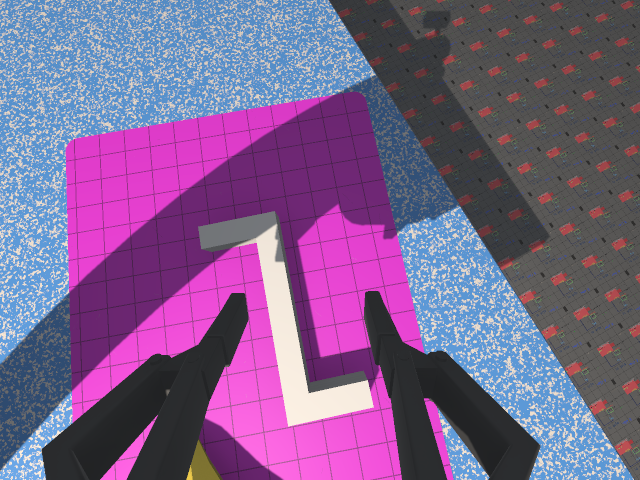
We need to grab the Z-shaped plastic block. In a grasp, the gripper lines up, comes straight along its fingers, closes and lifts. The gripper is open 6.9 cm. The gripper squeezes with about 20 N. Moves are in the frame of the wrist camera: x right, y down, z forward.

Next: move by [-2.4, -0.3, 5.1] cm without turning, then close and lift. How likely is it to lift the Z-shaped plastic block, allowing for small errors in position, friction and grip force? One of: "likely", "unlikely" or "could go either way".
likely

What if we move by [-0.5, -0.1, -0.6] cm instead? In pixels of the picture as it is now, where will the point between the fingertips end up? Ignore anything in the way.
[295, 306]

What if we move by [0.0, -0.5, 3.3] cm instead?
[308, 287]

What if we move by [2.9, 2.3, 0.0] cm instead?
[354, 344]

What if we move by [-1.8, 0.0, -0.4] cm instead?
[274, 307]
